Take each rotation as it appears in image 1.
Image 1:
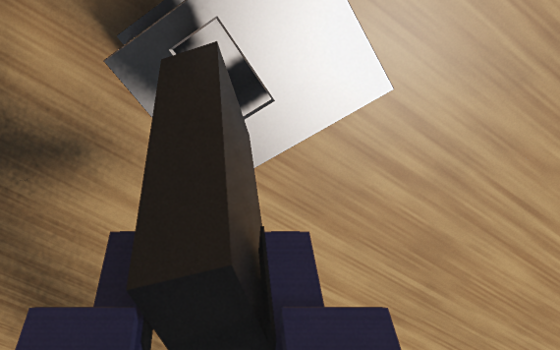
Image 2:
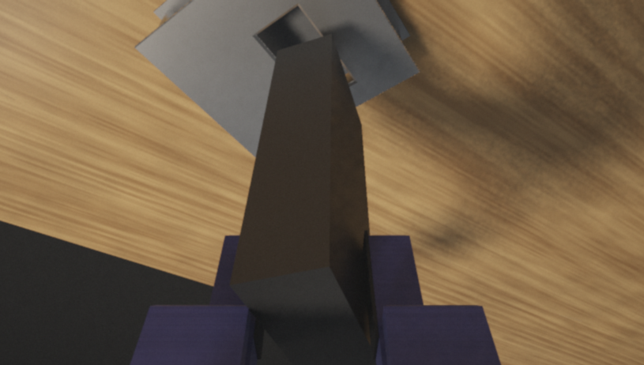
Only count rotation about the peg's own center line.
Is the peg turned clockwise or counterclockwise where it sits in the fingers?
counterclockwise

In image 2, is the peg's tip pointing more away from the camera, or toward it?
away

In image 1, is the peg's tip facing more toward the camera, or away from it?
away

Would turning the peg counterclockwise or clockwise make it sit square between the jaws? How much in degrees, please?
18 deg clockwise
